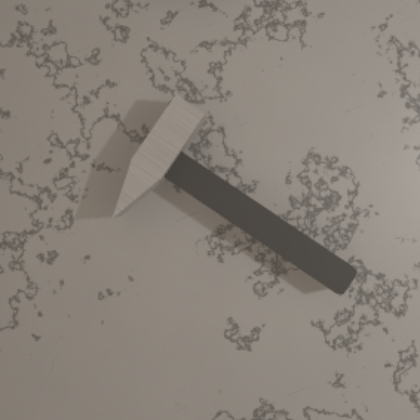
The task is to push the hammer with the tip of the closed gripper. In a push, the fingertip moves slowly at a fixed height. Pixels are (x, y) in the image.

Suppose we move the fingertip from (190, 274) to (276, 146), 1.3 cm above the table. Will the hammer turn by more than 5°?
Yes.

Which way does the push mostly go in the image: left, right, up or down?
up
